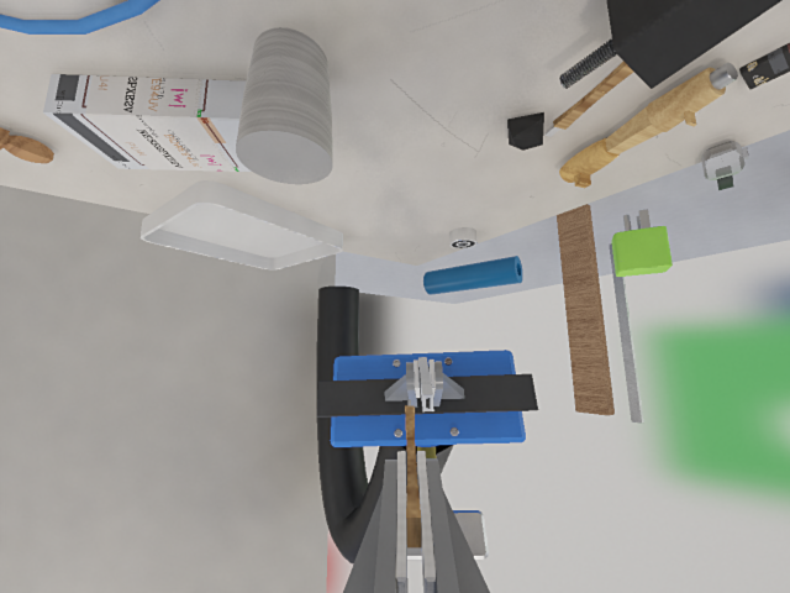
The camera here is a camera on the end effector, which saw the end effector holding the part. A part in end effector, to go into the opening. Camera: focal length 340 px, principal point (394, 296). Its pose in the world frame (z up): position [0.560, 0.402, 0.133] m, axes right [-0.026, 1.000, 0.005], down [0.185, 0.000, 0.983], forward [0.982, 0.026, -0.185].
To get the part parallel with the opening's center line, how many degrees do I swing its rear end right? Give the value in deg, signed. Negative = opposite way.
0
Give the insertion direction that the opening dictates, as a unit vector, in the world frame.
[0.93, 0.05, -0.37]
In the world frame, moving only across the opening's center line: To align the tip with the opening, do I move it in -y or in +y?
+y
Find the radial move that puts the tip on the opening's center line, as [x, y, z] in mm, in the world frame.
[-0.4, 7.1, 0.0]
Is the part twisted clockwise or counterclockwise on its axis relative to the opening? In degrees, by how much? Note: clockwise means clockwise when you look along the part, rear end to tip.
Can't tell exactly from this view: probably between 7 degrees clockwise and 23 degrees counterclockwise. I'd look again from closer, or from another side.
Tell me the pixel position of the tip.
(409, 404)
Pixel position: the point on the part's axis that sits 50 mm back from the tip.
(413, 510)
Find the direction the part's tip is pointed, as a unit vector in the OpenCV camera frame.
[0.02, -0.19, 0.98]
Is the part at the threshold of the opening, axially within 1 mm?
Yes
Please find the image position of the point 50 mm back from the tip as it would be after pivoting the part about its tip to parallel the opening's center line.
(413, 510)
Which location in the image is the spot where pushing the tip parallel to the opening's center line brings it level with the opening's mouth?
(409, 403)
